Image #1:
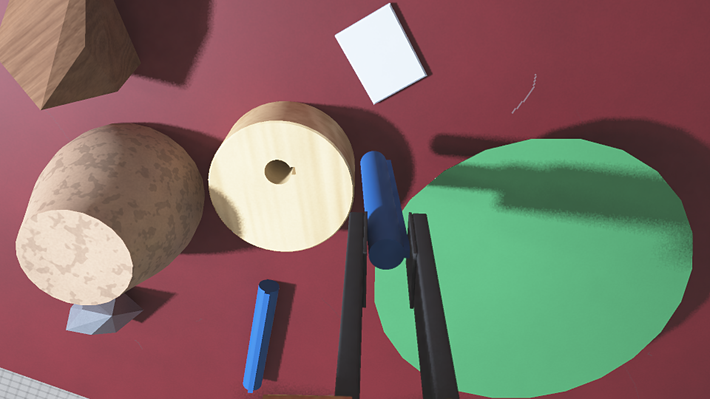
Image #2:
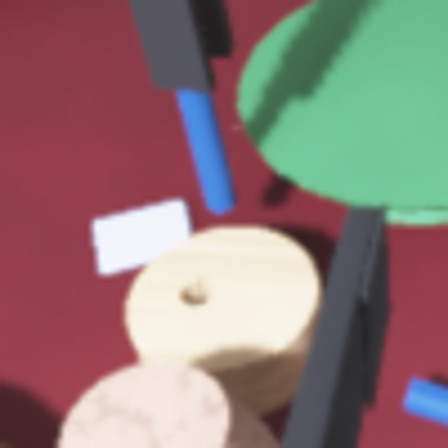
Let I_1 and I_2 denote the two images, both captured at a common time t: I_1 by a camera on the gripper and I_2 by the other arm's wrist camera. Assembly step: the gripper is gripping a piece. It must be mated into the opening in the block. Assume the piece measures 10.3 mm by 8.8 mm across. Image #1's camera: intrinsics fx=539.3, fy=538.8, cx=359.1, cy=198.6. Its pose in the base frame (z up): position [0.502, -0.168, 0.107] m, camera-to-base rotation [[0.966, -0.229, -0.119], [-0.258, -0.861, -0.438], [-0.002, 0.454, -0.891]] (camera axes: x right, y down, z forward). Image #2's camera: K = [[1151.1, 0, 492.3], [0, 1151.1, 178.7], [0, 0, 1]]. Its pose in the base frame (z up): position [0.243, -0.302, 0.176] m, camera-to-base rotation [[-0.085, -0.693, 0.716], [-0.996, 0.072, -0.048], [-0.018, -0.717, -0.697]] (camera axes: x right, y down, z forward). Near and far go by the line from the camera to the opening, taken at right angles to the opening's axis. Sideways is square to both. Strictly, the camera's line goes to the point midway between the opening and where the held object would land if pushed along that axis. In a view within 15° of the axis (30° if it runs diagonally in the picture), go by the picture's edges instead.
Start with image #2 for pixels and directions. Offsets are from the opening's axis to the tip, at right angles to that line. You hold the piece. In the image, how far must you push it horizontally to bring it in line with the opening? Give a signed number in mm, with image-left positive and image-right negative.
+13.4 mm

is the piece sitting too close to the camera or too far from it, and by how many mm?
too far from the camera, 30.6 mm

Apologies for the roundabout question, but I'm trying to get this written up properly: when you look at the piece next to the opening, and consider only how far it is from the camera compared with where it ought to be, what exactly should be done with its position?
Move it closer to the camera

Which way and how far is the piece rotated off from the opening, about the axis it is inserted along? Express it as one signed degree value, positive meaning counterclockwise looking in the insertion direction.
-6°

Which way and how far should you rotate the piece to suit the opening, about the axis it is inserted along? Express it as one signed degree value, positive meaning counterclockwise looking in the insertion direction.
+6°

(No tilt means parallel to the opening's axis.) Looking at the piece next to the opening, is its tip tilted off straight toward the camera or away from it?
Its tip is tilted off toward the camera.

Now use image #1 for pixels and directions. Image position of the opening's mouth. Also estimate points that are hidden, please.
(277, 172)

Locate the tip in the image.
(373, 163)

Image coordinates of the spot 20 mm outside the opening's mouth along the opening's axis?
(269, 198)

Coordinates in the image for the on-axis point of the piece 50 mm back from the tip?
(384, 236)

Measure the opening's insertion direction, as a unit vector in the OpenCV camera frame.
[0.00, -0.45, 0.89]

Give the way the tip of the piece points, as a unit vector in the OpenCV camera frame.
[-0.03, -0.44, 0.90]

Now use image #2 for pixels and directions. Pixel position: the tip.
(222, 201)

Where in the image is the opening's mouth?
(197, 293)

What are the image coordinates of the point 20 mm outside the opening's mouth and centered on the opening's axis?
(182, 243)

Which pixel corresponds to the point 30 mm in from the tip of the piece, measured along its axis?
(202, 122)

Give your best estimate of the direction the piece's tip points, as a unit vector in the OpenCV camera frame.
[0.03, 0.74, 0.67]

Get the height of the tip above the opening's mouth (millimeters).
1.9 mm

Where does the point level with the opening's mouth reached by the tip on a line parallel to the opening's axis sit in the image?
(223, 206)

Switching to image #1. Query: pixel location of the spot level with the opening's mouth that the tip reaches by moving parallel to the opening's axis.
(373, 160)
